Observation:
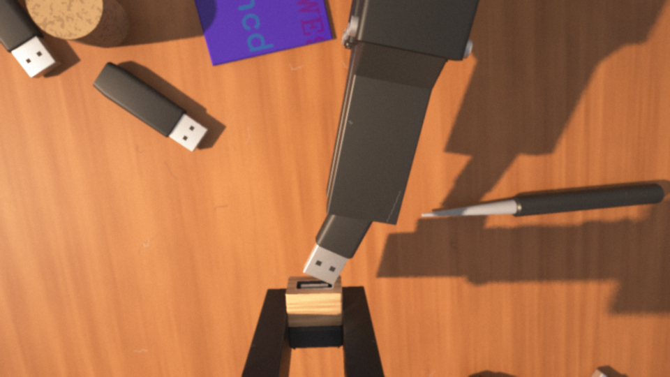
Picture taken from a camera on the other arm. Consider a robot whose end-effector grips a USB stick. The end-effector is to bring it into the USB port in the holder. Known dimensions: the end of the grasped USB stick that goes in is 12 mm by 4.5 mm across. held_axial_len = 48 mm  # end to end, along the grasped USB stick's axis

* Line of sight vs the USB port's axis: 59°
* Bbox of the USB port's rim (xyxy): [296, 280, 332, 289]
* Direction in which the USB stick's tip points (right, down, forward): [-0.44, 0.86, 0.26]
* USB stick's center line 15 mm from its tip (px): [337, 241]

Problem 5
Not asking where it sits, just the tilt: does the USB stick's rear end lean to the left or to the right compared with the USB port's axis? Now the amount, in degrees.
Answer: 28° right

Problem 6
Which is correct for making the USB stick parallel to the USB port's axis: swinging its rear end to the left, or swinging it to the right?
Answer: Left
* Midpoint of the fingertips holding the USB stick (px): [358, 205]
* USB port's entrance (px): [314, 284]
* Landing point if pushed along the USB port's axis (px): [318, 282]

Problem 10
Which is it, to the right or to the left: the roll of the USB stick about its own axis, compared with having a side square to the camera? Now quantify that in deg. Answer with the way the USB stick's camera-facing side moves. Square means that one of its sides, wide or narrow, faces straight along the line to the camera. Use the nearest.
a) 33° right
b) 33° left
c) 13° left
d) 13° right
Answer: d

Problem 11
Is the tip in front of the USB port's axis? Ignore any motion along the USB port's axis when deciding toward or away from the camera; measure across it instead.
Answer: No
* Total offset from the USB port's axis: 1.9 mm
